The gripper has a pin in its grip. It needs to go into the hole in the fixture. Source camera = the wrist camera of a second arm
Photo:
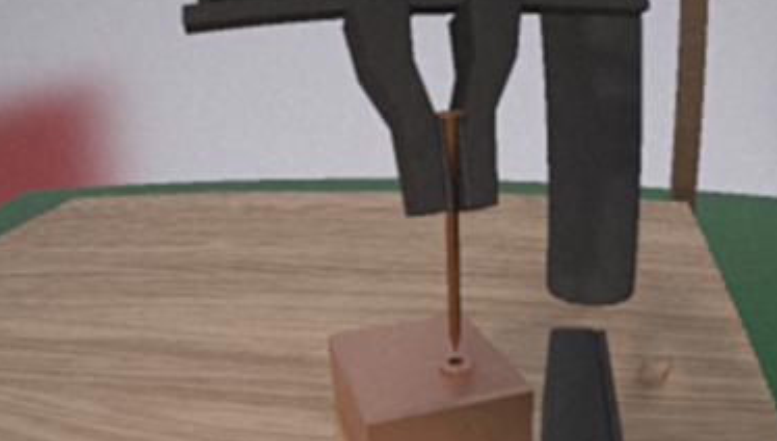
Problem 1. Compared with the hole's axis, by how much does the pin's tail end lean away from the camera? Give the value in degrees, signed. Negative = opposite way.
0.0
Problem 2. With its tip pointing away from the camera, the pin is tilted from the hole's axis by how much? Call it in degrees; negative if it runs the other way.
0.0
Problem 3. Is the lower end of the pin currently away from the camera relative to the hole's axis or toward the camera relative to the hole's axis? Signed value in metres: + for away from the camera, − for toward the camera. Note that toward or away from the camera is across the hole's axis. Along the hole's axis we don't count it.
0.0001
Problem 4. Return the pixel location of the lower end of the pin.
(455, 351)
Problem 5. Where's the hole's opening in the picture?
(455, 361)
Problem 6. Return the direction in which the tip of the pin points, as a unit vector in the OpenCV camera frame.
[0.01, 0.89, 0.46]
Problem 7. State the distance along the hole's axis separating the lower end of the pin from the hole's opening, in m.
0.0029
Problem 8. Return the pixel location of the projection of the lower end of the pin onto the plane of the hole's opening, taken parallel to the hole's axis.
(455, 360)
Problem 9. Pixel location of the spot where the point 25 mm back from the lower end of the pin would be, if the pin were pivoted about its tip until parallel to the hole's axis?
(453, 270)
